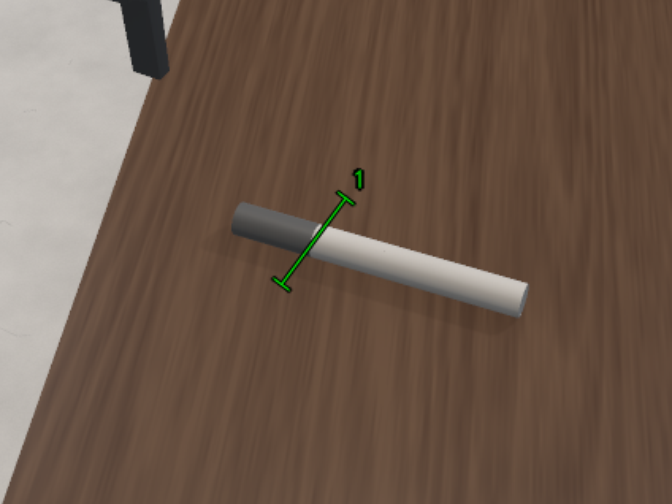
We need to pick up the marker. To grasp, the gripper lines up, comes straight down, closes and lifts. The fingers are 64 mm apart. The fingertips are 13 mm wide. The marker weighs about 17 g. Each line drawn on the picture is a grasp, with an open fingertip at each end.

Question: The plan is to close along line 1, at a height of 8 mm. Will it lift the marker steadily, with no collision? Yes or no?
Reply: Yes
